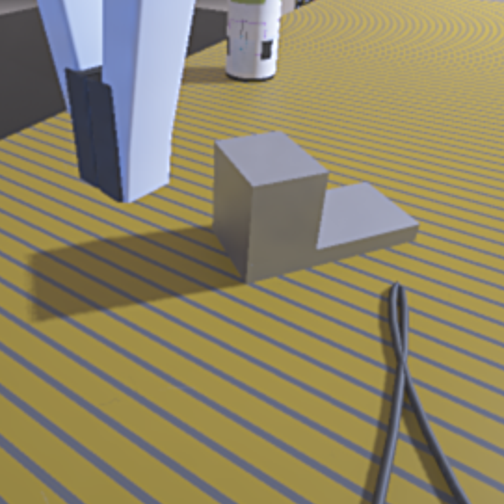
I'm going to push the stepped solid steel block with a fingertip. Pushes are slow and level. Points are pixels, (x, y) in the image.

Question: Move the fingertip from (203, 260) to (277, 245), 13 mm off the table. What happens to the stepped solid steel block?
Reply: It slides, and turns counterclockwise by about 30° (seen from above).
